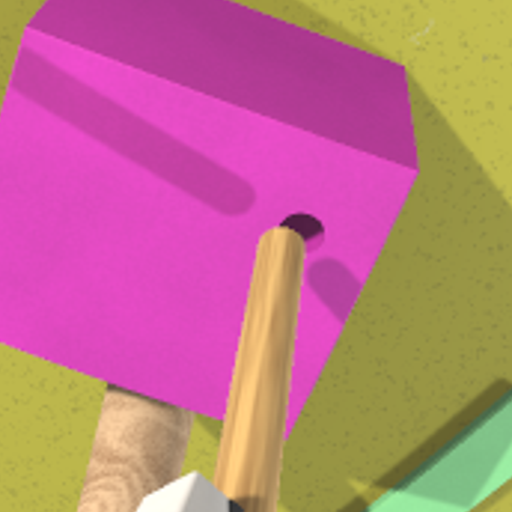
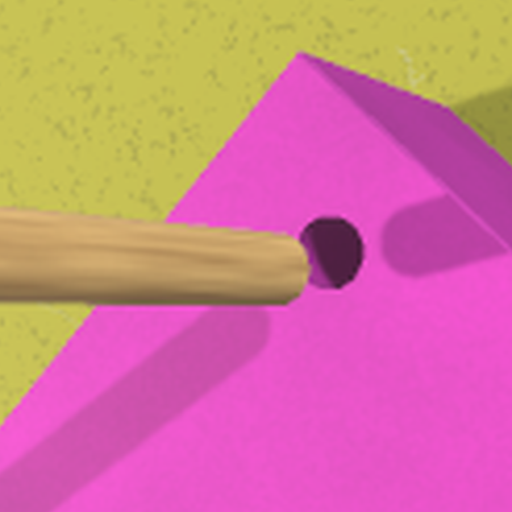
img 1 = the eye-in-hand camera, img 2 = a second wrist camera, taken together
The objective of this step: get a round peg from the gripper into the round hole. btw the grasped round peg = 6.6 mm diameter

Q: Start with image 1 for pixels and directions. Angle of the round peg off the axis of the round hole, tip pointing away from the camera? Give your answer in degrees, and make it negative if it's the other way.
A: 1.9
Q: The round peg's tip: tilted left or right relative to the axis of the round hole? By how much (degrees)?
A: right, 1.4 degrees
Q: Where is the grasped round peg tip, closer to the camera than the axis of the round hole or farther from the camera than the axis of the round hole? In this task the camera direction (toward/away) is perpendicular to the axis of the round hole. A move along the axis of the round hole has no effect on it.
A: closer
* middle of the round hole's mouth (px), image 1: (301, 233)
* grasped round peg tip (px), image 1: (281, 247)
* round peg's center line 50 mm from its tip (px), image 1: (245, 490)
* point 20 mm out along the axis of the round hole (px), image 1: (295, 312)
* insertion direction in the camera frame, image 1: [-0.01, -0.31, 0.95]
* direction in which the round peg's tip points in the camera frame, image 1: [0.02, -0.27, 0.96]
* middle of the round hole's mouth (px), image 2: (329, 252)
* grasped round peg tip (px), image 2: (276, 269)
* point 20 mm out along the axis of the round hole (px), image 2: (226, 242)
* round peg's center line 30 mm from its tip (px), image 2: (74, 258)
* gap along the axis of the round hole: 6 mm
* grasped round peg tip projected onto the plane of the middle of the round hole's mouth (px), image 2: (307, 271)
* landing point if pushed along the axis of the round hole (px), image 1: (284, 224)
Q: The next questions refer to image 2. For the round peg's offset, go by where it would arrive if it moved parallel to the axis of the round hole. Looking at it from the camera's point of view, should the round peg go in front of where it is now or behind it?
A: front
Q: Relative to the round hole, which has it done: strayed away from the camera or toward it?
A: away
